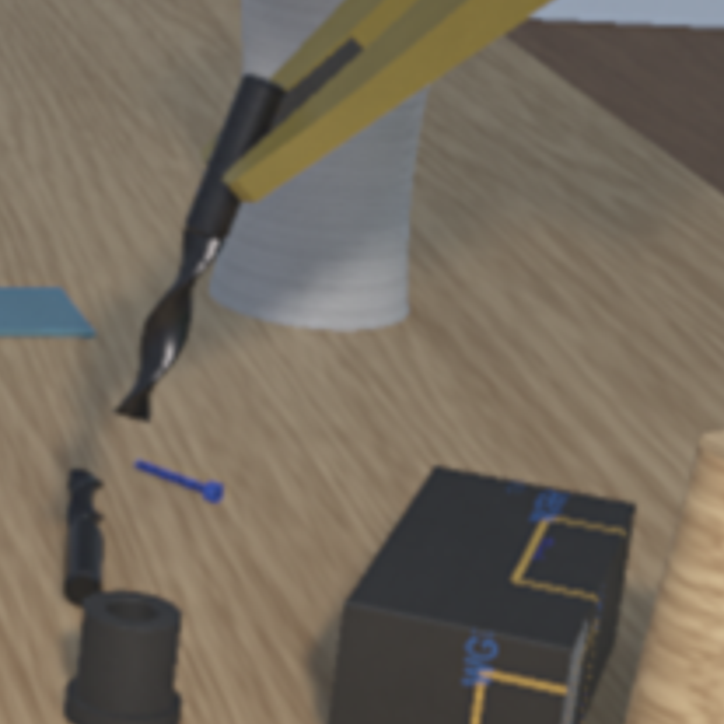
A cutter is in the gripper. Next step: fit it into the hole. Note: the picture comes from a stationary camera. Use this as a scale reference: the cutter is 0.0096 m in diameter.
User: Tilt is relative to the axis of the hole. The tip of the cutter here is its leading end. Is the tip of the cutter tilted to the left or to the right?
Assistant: The tip is tilted to the left.
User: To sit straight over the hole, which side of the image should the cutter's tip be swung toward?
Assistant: Right
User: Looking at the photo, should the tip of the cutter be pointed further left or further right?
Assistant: It should be pointed further right.
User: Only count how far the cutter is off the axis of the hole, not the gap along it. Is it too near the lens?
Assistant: No
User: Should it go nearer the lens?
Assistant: Yes
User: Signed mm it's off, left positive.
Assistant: 4.4 mm
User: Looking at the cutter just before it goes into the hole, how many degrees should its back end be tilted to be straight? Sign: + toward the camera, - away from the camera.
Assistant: +6°
